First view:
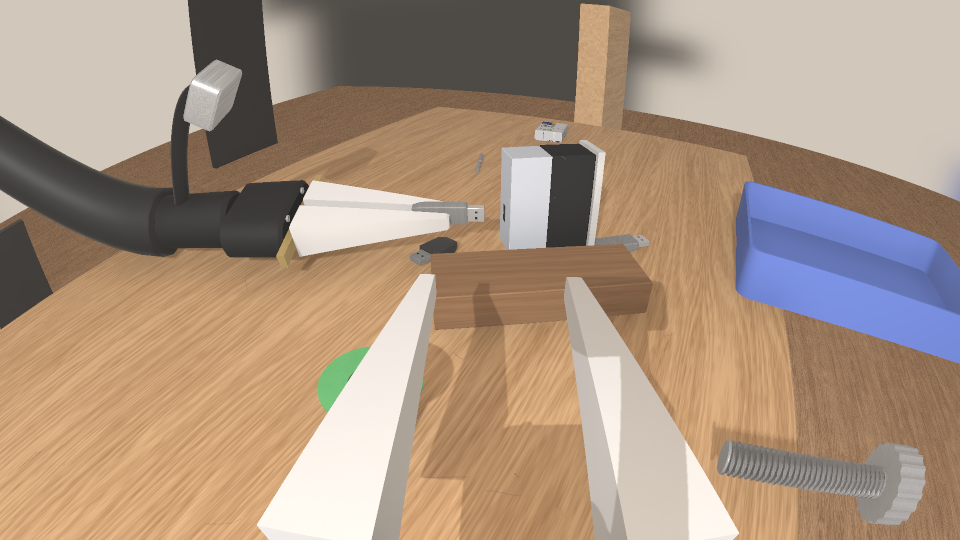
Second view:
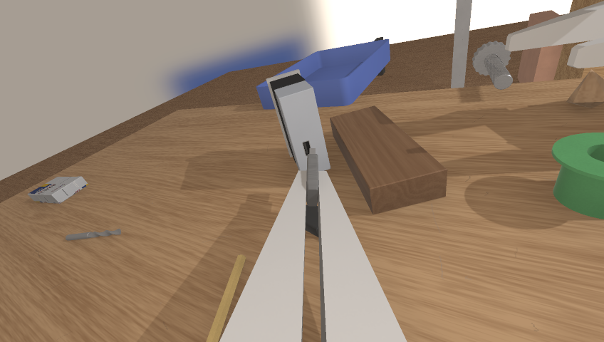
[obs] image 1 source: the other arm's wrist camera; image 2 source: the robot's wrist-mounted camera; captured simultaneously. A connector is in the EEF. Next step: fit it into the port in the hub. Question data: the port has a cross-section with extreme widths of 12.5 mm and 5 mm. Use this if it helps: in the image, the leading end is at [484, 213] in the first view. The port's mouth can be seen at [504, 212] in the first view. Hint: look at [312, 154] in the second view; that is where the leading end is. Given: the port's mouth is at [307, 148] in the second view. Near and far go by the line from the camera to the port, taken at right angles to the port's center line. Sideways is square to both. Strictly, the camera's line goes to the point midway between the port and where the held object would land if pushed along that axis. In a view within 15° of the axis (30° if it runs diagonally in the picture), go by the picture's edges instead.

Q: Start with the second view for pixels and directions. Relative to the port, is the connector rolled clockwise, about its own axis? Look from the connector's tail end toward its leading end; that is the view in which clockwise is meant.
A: Yes
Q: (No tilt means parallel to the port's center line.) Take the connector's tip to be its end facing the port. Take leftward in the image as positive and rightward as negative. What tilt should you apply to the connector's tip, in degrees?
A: 14°
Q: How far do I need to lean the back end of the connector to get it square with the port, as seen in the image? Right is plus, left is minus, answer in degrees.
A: 14°
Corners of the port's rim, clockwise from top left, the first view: [503, 203], [505, 206], [504, 221], [503, 219]
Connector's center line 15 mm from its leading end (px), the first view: [463, 213]
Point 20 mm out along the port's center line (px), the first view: [477, 215]
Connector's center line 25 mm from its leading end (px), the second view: [312, 173]
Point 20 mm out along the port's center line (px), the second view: [313, 159]
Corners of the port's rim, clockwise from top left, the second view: [302, 142], [308, 140], [311, 154], [306, 155]
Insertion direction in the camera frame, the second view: [-0.20, -0.48, 0.86]
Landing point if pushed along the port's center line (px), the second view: [307, 146]
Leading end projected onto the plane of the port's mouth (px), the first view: [504, 211]
